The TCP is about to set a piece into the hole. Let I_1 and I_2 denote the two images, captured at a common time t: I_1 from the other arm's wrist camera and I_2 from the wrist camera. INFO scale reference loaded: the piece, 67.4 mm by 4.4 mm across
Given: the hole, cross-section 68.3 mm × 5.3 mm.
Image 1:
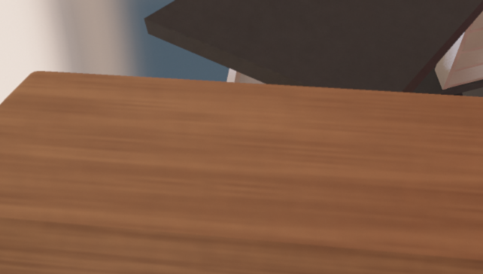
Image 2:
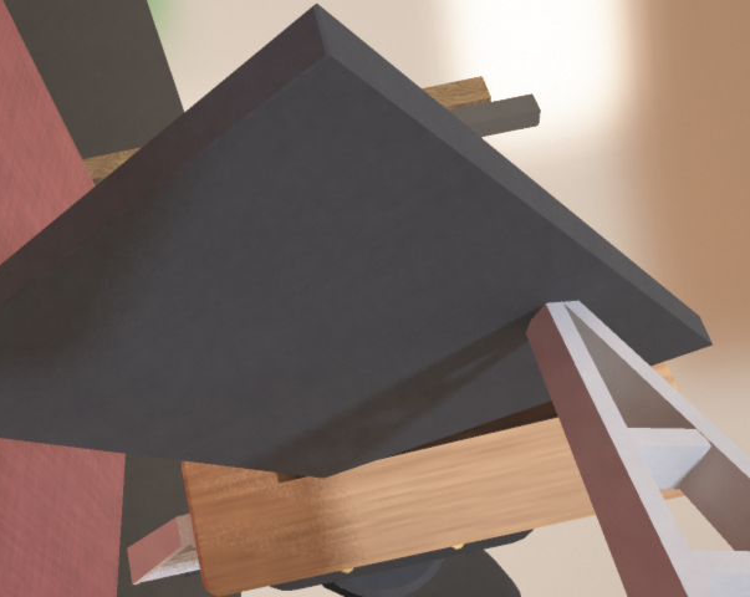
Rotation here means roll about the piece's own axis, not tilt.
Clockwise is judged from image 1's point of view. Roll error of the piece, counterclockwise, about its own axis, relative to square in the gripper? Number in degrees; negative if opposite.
-12.4
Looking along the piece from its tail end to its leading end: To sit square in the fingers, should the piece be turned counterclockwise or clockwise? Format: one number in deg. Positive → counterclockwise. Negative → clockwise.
-12.4
